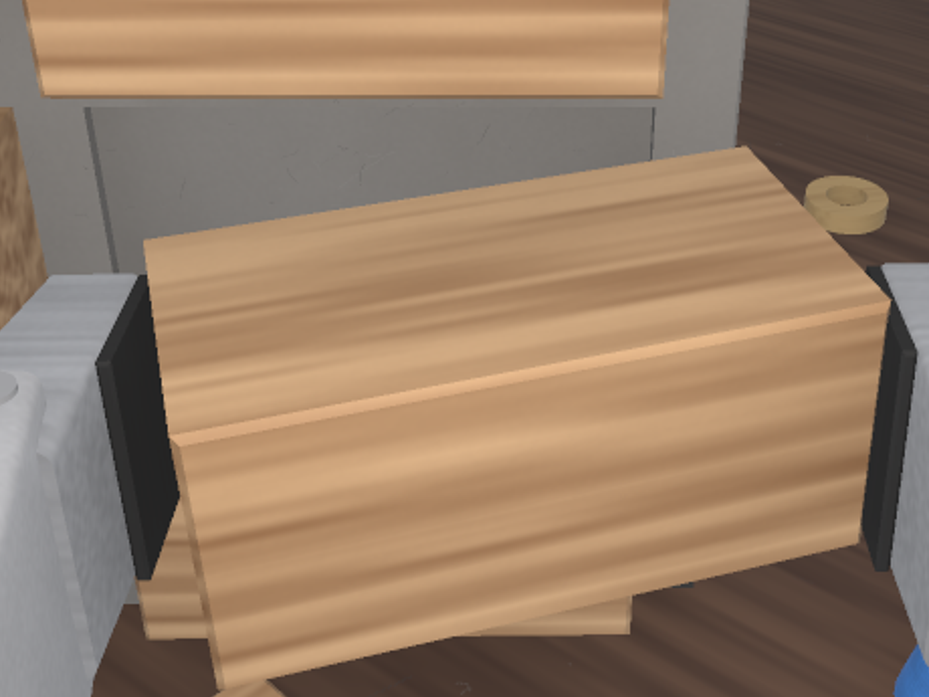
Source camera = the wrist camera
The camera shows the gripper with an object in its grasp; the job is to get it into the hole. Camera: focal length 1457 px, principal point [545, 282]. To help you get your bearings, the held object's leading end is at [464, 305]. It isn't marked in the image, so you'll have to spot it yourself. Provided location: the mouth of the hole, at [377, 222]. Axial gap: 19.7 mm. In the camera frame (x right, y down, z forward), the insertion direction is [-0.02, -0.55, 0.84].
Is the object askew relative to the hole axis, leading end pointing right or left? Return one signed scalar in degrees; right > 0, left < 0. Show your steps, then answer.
Leading end at [464, 305]
30 mm back along its center line: [553, 493]
If it were straight, that would be at [456, 511]
The difference has a component of 94.9 px right
At about 12.2 px/mm, that's 94.9 / 12.2 = 7.8 mm
Its back end leans asin(7.8 / 30) = 15° that way, so its leading end points left
Answer: -15
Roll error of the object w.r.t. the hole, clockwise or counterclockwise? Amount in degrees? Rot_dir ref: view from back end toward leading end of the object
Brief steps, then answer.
Across its leading end, its midline runs from [172, 356] to [730, 258]
Matched to the hole, that would run from [171, 350] to [730, 264]
So it's rolled about 1° counterclockwise
Answer: Counterclockwise, 1 deg
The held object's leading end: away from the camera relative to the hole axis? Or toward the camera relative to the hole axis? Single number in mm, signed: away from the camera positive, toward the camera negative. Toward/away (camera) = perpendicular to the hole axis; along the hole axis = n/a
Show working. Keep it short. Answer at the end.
Leading end at [464, 305], hole at [377, 222]
Gap along the axis ≈ 19.7 mm
Pushed straight in, it lands at [468, 205]
Its miss has a component of 26.0 px toward the camera
Scale that way ≈ 7.81 px/mm
Offset = 26.0 / 7.81 = 3.3 mm
Answer: -3.3
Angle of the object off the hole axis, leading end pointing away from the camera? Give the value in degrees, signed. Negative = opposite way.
3
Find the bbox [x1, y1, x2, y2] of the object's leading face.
[150, 150, 737, 460]
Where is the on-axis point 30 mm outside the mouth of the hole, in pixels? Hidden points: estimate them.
[354, 387]
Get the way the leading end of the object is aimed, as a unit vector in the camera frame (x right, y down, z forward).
[-0.29, -0.50, 0.82]
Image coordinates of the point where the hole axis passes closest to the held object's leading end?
[363, 324]
